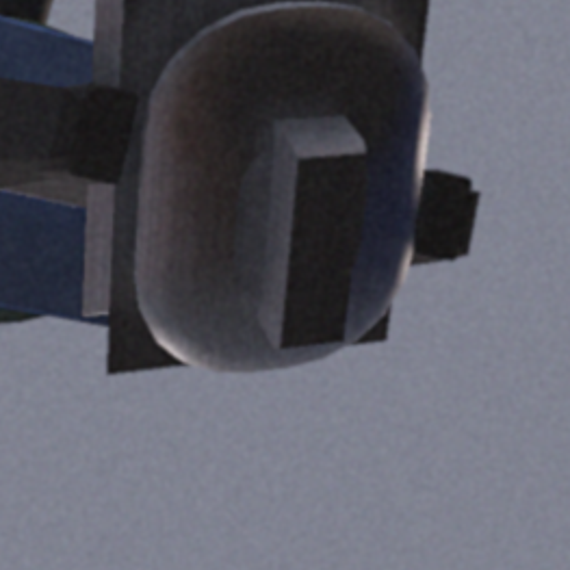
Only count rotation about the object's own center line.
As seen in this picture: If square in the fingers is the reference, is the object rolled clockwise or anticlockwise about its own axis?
Anticlockwise

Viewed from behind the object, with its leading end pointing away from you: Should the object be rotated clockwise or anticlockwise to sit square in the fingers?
Anticlockwise
